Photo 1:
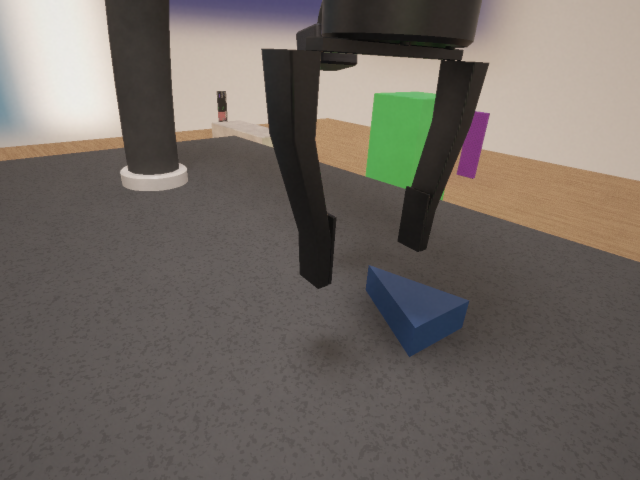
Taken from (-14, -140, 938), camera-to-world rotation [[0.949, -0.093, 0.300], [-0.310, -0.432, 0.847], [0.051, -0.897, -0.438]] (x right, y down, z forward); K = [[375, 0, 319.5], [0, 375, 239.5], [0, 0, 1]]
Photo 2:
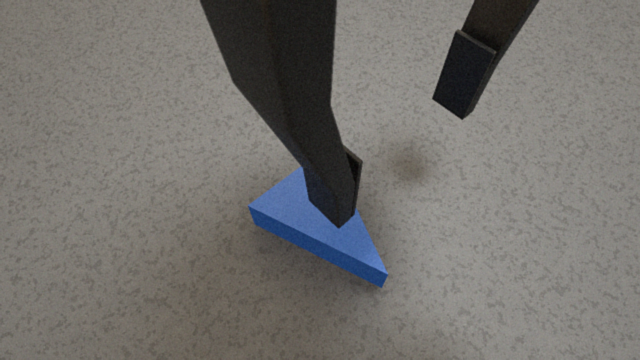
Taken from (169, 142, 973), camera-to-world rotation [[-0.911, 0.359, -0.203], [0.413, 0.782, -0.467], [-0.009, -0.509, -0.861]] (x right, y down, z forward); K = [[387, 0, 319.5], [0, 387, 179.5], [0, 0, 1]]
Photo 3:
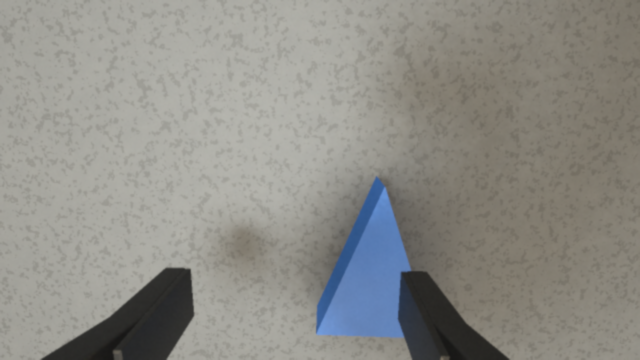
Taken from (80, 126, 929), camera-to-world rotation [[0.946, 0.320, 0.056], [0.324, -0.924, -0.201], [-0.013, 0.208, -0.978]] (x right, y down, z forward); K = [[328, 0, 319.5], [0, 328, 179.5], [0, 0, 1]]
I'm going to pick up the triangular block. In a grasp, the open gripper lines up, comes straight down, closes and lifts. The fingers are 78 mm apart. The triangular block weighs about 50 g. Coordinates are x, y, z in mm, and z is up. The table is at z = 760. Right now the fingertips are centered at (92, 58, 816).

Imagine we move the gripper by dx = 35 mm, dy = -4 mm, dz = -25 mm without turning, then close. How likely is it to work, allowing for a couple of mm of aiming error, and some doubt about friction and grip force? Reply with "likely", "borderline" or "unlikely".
unlikely
